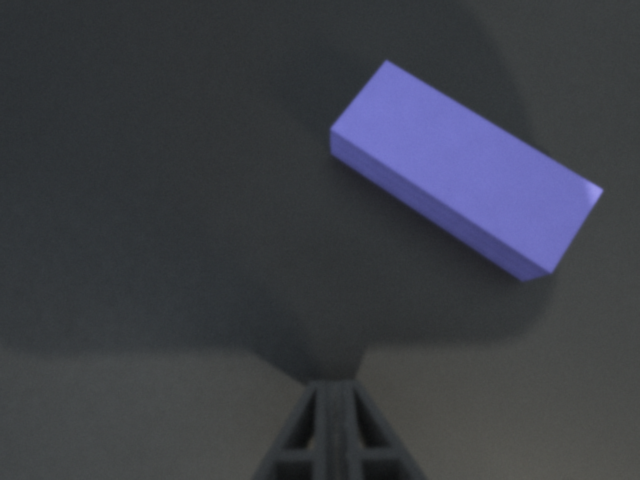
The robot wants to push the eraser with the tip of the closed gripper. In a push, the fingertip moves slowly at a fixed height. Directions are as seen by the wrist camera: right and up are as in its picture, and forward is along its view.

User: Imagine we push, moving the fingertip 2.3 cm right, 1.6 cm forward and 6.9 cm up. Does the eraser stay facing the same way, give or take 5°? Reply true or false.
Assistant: false

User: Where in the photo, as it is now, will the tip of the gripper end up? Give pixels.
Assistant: [419, 112]

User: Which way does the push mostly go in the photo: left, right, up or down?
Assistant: up

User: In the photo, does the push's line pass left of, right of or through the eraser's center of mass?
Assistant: Left of it
